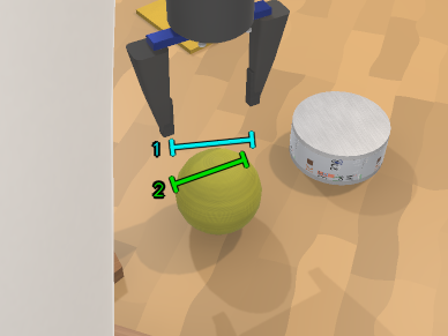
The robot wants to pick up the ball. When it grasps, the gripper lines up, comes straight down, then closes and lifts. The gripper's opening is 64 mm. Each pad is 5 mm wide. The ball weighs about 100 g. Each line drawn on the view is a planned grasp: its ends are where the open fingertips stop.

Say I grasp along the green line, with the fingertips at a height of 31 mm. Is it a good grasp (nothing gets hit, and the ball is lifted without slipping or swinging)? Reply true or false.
false
